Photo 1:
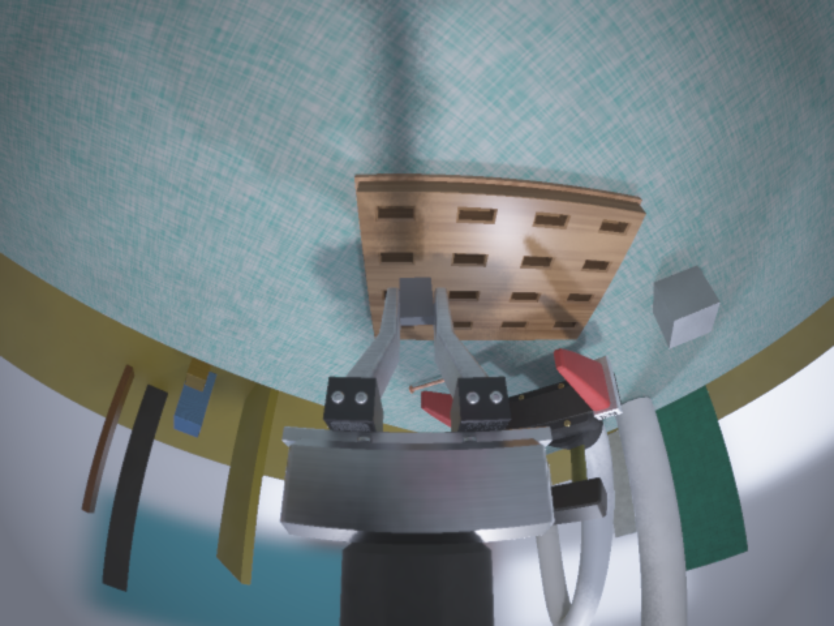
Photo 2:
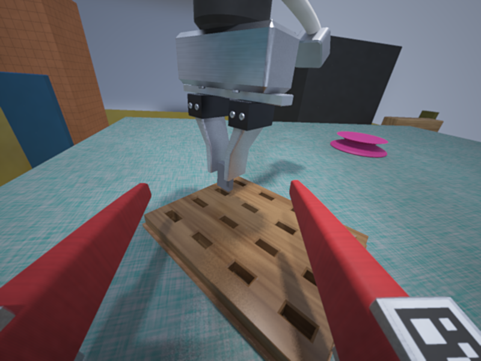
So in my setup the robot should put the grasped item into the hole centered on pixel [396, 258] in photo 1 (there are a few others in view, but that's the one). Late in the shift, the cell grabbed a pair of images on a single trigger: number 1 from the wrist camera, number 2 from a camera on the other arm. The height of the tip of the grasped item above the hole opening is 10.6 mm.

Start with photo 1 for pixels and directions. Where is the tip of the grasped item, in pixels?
(415, 281)
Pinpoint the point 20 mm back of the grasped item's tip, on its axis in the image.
(417, 313)
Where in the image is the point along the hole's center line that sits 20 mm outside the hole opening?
(395, 287)
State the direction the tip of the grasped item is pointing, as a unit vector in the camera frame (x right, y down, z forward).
[-0.05, -0.78, 0.62]
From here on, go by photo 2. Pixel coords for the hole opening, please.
(221, 190)
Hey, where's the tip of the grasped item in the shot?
(224, 187)
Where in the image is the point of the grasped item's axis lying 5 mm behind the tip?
(225, 182)
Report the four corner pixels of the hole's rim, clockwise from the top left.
(214, 189), (218, 186), (229, 192), (225, 195)
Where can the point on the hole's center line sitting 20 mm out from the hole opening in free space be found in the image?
(222, 173)
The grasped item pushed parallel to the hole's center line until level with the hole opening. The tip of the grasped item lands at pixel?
(224, 196)
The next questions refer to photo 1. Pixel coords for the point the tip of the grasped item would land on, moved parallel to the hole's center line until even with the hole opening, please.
(415, 266)
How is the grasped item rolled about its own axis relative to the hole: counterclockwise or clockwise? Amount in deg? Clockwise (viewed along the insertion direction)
Counterclockwise, 0.9 degrees
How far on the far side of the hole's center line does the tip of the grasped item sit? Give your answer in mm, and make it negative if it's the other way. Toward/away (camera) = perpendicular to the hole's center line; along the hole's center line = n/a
5.1
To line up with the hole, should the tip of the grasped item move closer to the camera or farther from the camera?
Closer
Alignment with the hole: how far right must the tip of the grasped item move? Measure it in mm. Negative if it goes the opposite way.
-9.5
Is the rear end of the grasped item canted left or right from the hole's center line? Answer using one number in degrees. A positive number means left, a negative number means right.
-2.6
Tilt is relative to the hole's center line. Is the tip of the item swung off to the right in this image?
No.
